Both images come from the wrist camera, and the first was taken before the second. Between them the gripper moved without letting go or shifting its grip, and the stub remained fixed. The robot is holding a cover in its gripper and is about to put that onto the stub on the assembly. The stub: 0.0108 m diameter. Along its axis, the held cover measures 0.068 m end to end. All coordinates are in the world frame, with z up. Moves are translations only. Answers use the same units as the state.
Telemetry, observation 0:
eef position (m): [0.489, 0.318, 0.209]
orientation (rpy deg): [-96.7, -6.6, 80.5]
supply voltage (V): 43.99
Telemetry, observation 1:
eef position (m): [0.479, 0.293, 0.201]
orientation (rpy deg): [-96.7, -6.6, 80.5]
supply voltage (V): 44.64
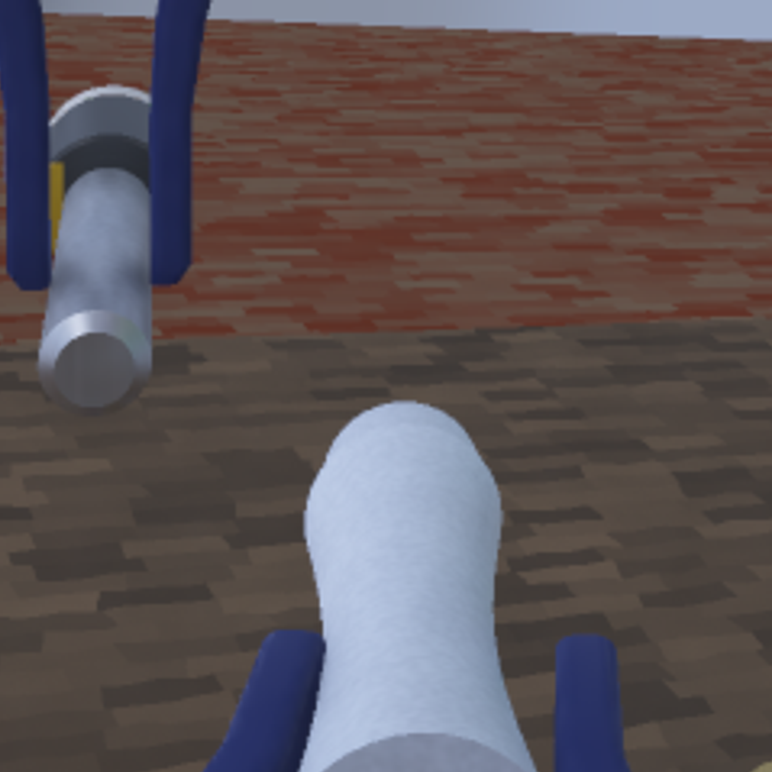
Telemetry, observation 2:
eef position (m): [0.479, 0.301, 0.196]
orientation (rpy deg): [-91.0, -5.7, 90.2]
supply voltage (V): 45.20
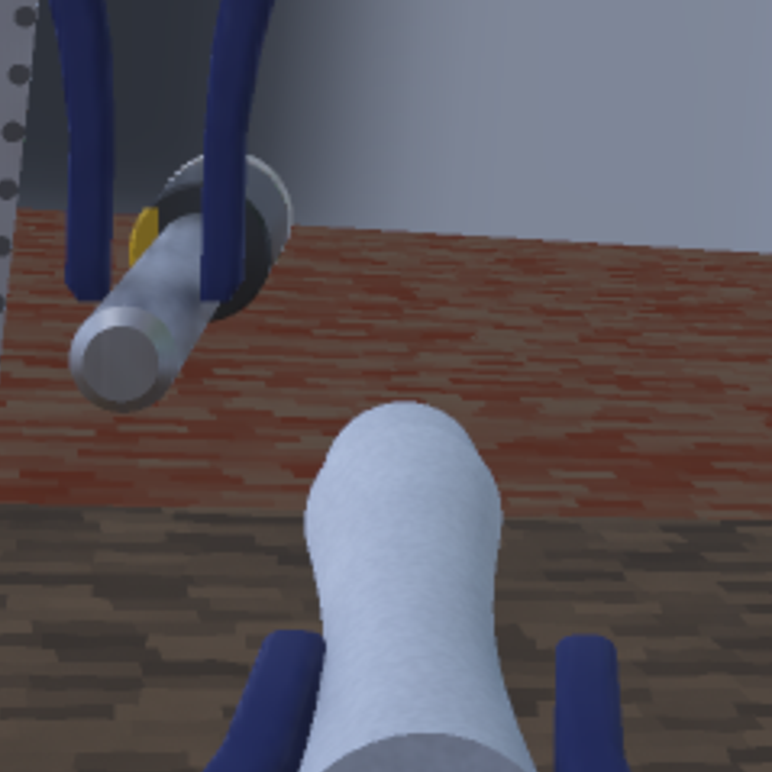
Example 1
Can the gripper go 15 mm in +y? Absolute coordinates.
[0.479, 0.316, 0.196]

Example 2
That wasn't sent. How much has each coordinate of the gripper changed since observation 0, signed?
[-0.010, -0.017, -0.013]
